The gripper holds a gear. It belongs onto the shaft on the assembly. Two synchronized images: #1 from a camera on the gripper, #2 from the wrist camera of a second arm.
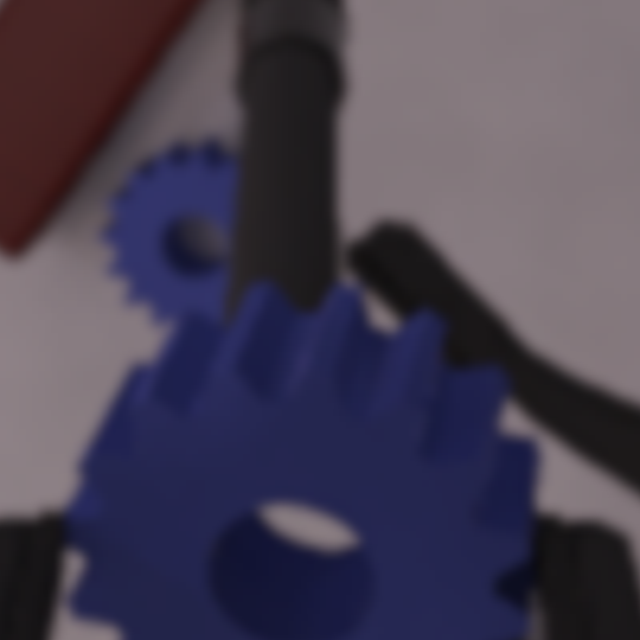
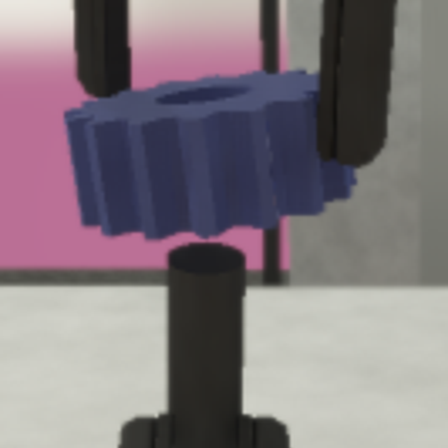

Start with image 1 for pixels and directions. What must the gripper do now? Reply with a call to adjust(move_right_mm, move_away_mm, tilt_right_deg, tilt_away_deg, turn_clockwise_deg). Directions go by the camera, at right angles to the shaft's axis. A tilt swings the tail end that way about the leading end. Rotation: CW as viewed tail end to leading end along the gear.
adjust(-3.0, -1.6, 10, 0, 0)
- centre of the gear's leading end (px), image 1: (323, 479)
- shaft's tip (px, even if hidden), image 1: (280, 395)
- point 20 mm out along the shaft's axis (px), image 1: (275, 559)
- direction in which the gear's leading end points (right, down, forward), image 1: [0.15, -0.41, 0.90]
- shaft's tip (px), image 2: (206, 257)
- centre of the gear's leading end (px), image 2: (217, 198)
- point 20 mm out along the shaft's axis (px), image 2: (207, 89)
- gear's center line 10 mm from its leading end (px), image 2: (206, 108)
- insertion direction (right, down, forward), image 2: [-0.01, 0.93, 0.37]
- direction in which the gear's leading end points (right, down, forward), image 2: [0.12, 0.96, 0.26]
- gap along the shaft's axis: 9 mm
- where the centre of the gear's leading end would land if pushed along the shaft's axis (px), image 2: (216, 269)
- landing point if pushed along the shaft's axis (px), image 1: (322, 414)
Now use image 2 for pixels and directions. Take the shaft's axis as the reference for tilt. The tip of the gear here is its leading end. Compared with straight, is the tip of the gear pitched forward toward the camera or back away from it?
The tip is pitched forward toward the camera.
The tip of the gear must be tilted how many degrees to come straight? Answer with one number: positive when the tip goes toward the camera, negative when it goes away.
-7°
